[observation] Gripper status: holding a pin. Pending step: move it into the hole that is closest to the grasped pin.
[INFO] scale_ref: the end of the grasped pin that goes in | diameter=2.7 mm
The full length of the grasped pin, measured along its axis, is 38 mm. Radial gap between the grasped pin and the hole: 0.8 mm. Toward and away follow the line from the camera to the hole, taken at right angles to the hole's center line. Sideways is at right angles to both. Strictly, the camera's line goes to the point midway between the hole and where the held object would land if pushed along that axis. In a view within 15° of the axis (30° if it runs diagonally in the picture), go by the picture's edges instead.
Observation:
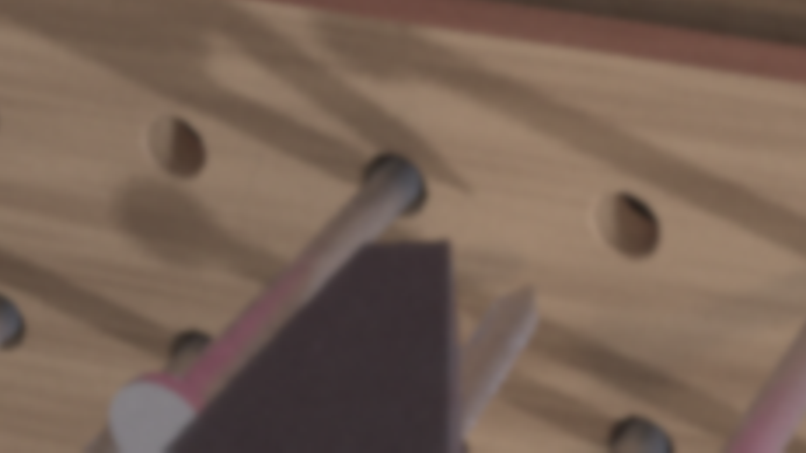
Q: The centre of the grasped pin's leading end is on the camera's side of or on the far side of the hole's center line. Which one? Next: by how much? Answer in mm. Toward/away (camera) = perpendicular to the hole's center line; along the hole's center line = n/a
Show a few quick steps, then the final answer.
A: Tip at (532, 287), hole at (625, 225)
Gap along the axis ≈ 5.0 mm
Pushed straight in, it lands at (570, 240)
Its miss has a component of 46.8 px away from the camera
Scale that way ≈ 13.18 px/mm
Offset = 46.8 / 13.18 = 3.6 mm
Answer: Far side, 3.6 mm

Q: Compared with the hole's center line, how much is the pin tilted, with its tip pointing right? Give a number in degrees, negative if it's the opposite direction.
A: -3

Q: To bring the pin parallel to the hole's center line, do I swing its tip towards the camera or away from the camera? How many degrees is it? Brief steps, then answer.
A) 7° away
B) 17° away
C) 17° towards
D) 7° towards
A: Tip at (532, 287)
10 mm back along its center line: (485, 358)
If it were straight, that would be at (448, 388)
The difference has a component of 40.3 px towards the camera
At about 13.75 px/mm, that's 40.3 / 13.75 = 2.9 mm
Its back end leans asin(2.9 / 10) = 17° that way, so its tip points away from the camera
Answer: C

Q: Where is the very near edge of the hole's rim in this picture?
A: (643, 203)

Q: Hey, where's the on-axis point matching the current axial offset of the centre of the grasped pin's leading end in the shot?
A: (587, 272)
